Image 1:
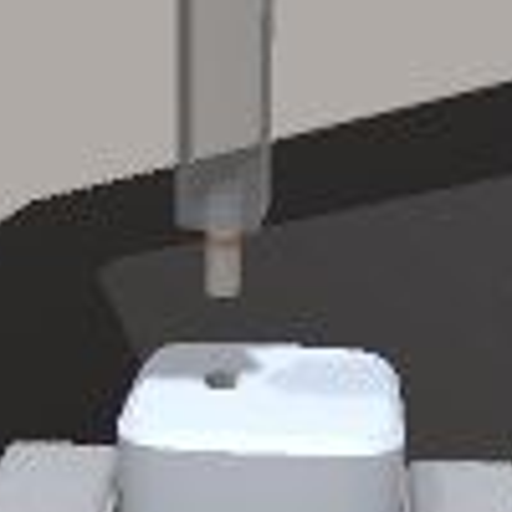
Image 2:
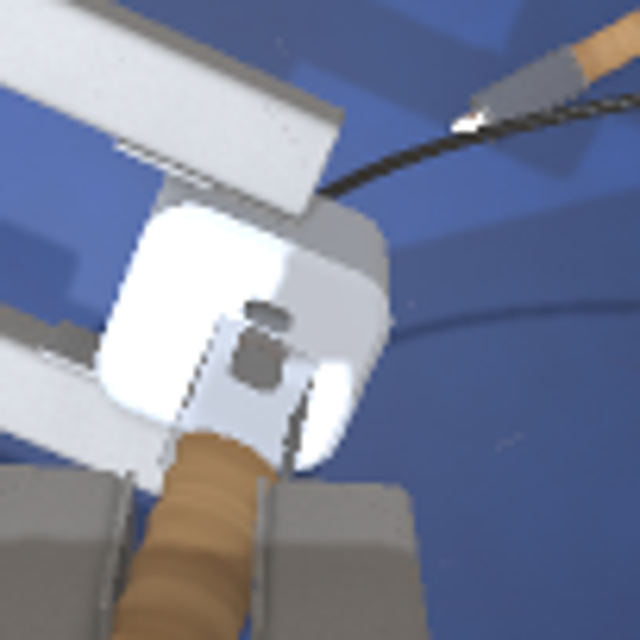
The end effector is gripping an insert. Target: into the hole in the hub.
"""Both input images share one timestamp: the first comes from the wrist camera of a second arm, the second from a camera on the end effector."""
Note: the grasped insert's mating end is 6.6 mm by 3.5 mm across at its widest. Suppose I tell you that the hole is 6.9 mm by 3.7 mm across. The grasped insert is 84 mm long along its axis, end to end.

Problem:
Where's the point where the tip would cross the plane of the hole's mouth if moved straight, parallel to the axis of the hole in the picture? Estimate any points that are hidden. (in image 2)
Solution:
(267, 317)
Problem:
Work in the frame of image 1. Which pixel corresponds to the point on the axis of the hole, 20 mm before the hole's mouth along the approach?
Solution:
(224, 204)
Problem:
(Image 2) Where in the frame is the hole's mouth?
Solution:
(267, 316)
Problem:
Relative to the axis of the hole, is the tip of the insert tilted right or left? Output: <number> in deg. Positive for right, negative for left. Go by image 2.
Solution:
+2.8
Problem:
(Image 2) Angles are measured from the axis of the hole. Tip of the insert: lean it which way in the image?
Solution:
Left
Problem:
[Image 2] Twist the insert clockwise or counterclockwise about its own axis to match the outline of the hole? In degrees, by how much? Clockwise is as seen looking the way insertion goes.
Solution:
Unclear from this view: somewhere between 16.0° clockwise and 14.0° counterclockwise. I'd look again from closer, or from another side.
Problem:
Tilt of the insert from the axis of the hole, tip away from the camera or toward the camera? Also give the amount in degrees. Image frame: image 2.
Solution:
0.6° away
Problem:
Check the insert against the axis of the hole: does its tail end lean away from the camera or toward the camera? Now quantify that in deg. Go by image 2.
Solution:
0.6° toward
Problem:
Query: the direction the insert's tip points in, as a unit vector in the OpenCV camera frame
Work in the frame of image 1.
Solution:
[-0.07, 0.90, 0.44]
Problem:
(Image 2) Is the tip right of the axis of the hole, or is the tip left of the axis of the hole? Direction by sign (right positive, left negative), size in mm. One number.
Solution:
0.0
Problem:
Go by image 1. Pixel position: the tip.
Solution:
(223, 288)
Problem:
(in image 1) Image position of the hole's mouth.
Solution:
(222, 379)
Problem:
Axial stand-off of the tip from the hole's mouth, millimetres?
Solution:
10.7 mm
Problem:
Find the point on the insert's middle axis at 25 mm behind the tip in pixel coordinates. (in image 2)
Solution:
(242, 414)
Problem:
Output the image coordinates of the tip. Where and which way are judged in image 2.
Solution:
(263, 344)
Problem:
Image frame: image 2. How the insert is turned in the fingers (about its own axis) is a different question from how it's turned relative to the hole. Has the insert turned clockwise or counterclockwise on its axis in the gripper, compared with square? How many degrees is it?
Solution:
Can't tell exactly from this view: probably between 41.0° clockwise and 11.0° clockwise. A closer look or another angle would help.
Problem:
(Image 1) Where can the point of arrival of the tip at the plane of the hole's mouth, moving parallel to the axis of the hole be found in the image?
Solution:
(222, 379)
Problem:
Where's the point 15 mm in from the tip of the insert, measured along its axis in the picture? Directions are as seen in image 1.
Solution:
(225, 152)
